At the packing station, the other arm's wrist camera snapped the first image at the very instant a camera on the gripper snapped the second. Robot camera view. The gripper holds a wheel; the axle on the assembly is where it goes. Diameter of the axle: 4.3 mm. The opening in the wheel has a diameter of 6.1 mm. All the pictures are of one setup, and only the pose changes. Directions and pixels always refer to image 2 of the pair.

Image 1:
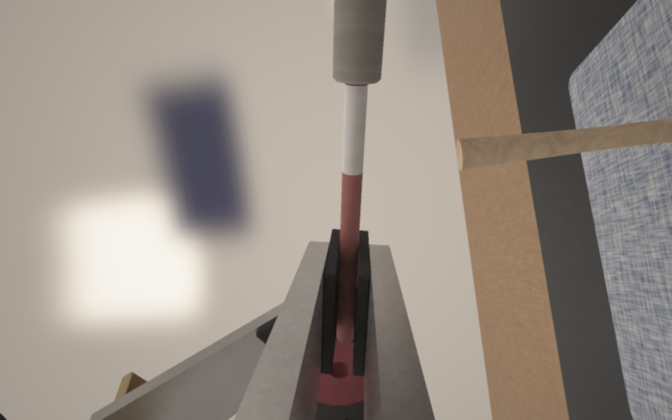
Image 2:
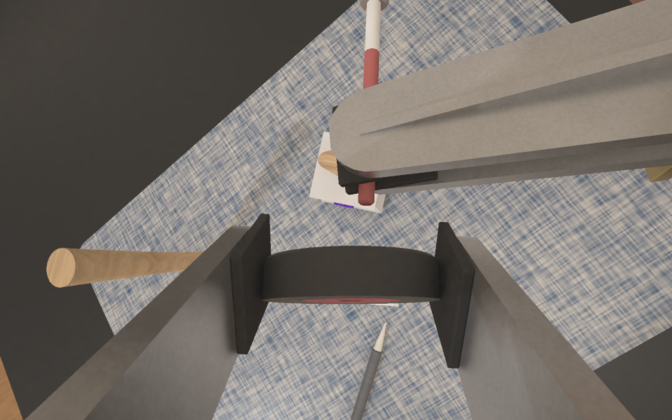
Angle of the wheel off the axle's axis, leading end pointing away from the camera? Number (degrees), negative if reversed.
1
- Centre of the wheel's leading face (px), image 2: [350, 260]
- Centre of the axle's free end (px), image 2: [366, 204]
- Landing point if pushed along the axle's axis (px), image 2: [352, 203]
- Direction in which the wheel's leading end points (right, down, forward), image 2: [0.00, -0.96, 0.27]
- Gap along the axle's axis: 15.1 mm

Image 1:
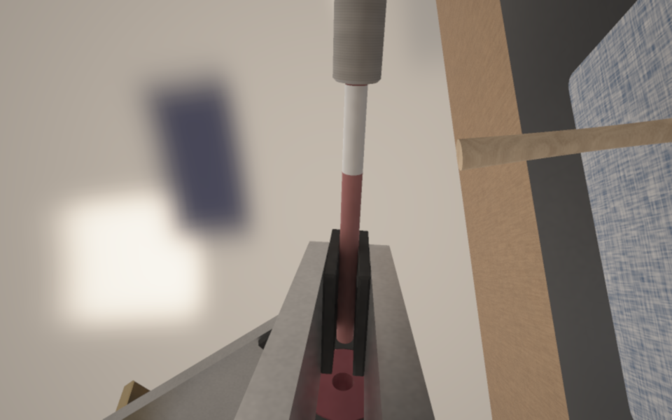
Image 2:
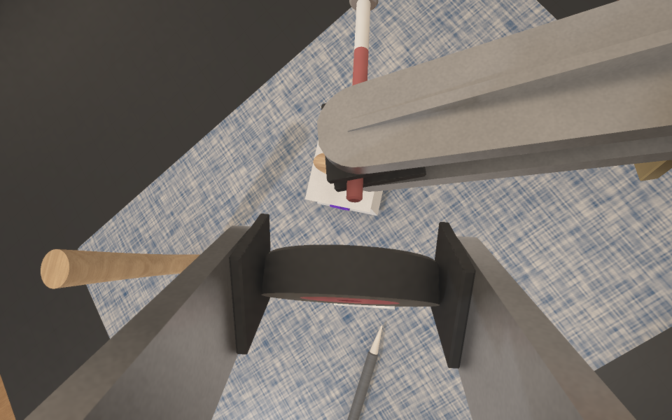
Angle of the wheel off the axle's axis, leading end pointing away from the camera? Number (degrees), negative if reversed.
0
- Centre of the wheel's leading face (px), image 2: [351, 260]
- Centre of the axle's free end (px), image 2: [354, 200]
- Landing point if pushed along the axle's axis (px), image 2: [354, 200]
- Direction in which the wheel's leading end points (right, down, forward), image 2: [0.06, -0.96, 0.27]
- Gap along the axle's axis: 15.8 mm

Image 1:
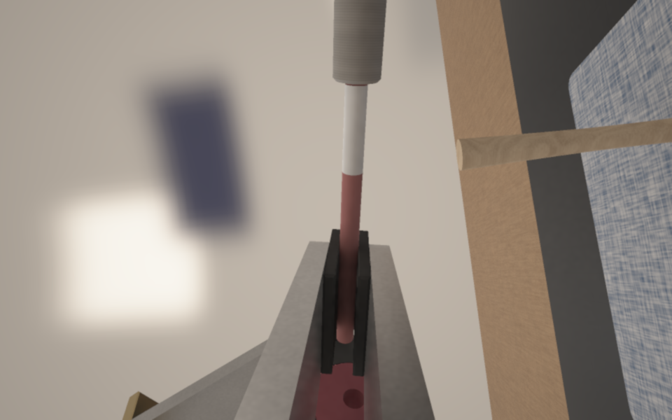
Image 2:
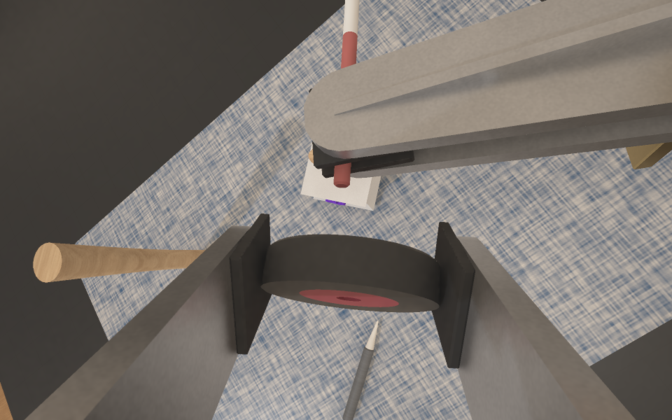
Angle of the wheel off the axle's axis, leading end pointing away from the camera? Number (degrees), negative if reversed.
5
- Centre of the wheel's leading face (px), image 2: [352, 259]
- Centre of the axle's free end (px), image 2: [341, 186]
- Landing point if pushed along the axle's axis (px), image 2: [355, 189]
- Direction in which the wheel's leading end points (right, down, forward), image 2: [0.11, -0.93, 0.35]
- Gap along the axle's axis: 18.6 mm

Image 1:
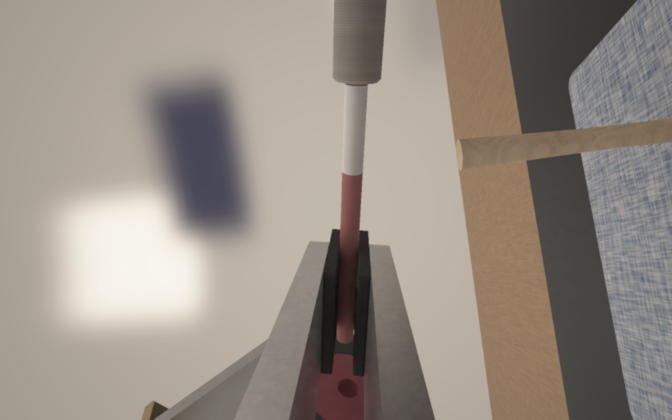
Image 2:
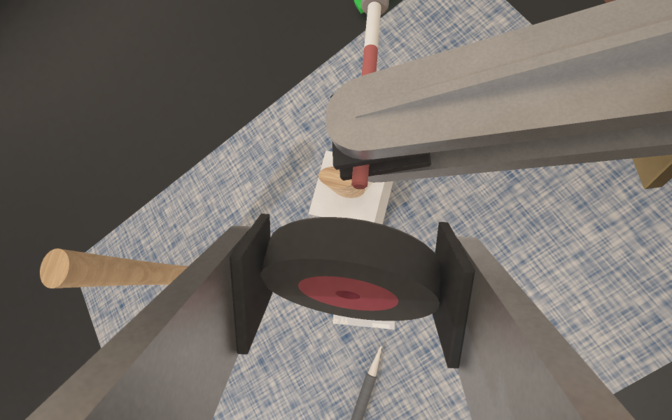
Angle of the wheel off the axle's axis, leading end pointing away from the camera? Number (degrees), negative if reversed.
9
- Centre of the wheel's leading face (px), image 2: [353, 257]
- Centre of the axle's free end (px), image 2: [359, 186]
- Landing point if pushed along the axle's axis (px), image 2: [359, 189]
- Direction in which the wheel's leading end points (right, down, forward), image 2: [0.17, -0.86, 0.48]
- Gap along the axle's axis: 18.7 mm

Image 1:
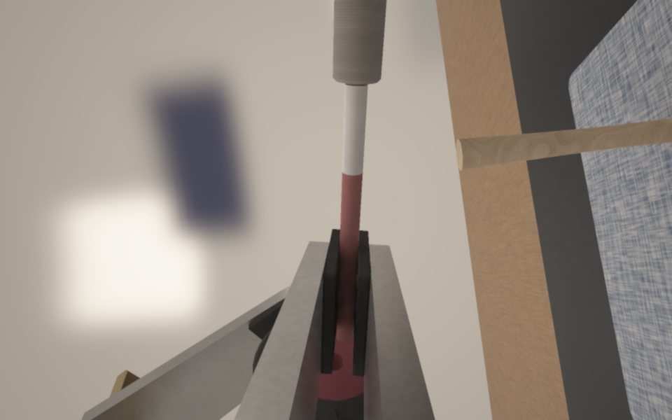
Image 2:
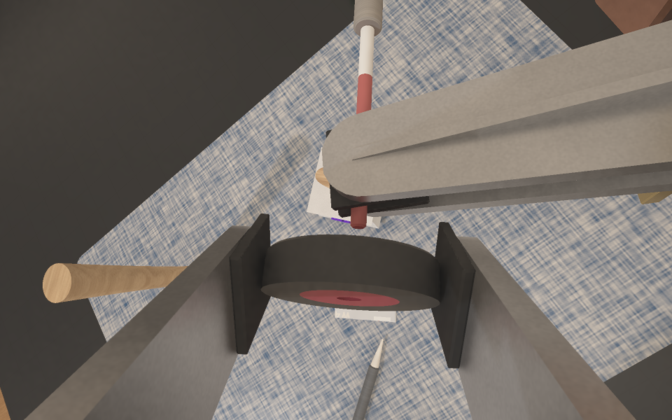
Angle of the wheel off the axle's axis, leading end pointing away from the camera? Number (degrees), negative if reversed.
4
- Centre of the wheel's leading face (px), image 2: [351, 259]
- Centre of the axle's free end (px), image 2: [358, 227]
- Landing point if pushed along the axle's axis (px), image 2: [353, 224]
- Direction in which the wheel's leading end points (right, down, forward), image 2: [0.08, -0.93, 0.35]
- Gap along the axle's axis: 9.0 mm
